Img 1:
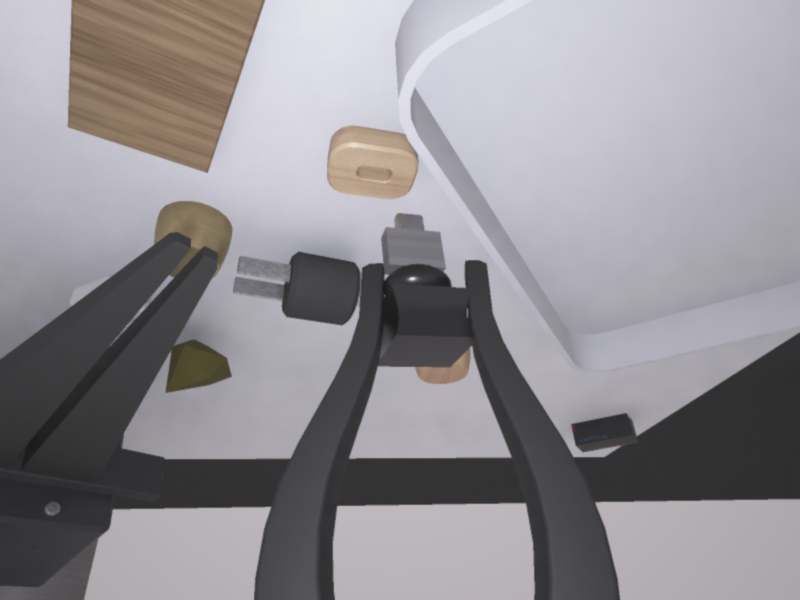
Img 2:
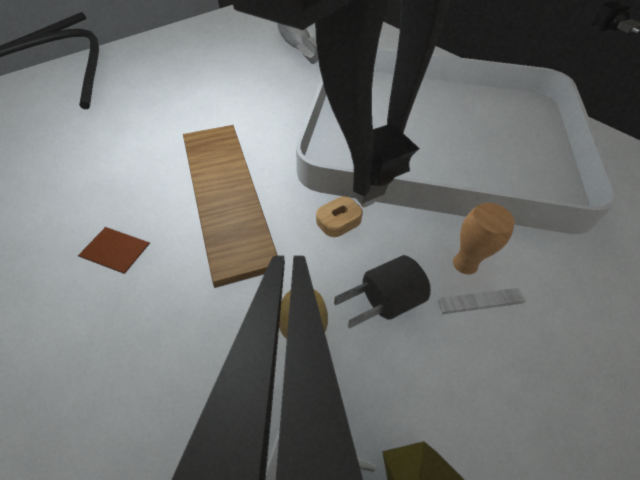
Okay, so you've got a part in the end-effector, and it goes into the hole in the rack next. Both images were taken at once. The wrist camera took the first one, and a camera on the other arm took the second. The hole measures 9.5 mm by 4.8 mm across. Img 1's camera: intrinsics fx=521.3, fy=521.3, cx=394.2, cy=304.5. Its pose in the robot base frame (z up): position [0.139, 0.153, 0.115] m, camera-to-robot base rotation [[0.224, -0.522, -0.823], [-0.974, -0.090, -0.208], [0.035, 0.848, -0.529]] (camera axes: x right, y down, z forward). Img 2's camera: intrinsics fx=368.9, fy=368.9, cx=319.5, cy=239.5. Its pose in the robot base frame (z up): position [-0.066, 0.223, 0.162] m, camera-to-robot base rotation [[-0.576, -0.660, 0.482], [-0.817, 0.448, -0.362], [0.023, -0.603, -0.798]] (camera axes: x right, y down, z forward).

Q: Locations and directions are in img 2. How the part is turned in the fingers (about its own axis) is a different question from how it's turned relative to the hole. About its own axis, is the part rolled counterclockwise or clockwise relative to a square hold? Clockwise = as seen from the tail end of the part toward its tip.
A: Clockwise
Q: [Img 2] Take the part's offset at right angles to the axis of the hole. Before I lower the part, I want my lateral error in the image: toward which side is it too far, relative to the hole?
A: The right.
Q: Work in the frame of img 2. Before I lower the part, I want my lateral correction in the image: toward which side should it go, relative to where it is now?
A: The left.
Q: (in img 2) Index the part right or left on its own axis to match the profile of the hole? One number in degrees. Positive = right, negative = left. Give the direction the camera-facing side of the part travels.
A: 2
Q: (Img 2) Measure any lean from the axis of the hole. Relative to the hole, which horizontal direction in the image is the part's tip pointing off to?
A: Left
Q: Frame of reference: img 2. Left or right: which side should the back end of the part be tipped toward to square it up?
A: Left
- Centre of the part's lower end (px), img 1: (408, 217)
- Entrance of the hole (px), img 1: (374, 174)
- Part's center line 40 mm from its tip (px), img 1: (424, 344)
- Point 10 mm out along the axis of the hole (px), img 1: (374, 201)
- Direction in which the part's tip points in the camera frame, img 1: [-0.09, -0.89, 0.45]
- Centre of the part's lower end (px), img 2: (367, 203)
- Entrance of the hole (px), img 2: (340, 210)
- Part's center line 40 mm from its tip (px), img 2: (387, 145)
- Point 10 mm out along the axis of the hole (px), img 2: (341, 198)
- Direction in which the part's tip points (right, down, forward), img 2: [-0.12, 0.59, 0.80]
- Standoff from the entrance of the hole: 6.6 mm
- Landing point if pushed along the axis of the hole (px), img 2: (365, 211)
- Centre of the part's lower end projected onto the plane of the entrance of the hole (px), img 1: (407, 200)
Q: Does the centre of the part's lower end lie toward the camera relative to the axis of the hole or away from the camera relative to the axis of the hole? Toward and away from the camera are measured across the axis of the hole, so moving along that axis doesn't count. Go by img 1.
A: Away
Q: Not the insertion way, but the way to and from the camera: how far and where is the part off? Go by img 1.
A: 11.1 mm too far from the camera
